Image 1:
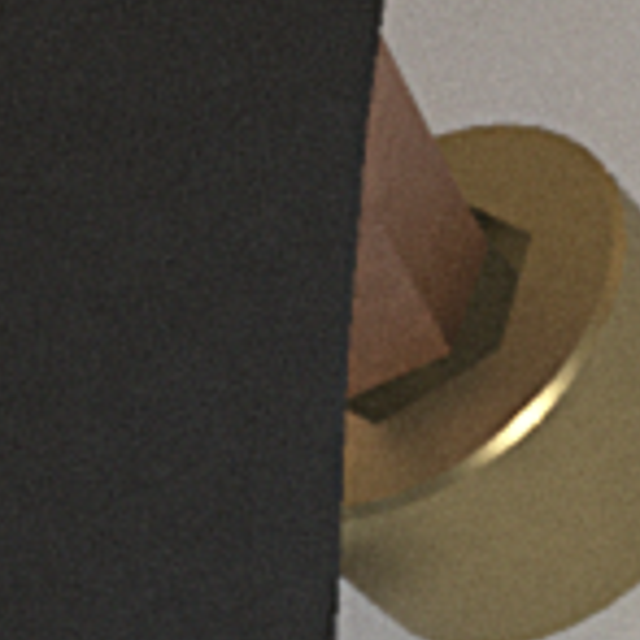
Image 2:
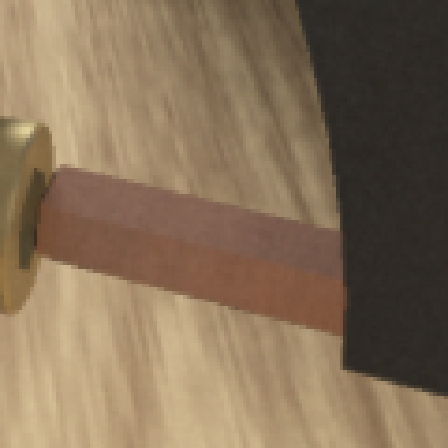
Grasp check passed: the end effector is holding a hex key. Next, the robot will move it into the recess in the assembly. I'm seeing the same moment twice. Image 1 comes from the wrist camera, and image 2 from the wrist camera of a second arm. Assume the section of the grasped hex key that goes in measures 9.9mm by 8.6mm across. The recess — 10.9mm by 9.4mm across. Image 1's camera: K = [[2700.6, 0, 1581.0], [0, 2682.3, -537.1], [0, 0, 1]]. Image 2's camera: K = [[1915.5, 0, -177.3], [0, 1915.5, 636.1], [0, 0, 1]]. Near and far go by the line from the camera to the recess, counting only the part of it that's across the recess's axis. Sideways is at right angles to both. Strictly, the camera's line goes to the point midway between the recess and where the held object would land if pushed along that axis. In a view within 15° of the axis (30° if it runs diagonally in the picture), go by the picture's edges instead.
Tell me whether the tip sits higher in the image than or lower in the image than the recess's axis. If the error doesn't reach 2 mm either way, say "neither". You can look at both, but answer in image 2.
neither
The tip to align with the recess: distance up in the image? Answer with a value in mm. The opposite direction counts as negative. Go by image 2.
-1
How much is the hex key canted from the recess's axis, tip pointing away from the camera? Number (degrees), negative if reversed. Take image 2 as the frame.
+11
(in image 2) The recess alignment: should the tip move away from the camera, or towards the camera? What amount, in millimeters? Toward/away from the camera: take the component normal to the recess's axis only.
0 mm
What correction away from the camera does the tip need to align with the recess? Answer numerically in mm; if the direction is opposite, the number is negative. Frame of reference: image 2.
0
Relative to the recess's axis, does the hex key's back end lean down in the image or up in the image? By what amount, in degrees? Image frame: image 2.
Down, 6°
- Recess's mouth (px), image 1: [412, 306]
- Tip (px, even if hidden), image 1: [371, 304]
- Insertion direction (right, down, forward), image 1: [0.21, 0.71, 0.67]
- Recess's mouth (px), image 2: [31, 220]
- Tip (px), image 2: [51, 212]
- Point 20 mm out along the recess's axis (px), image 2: [238, 249]
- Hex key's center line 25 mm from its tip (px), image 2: [300, 274]
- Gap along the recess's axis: 2 mm
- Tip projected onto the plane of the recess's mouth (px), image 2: [33, 209]
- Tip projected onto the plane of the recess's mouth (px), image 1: [393, 325]
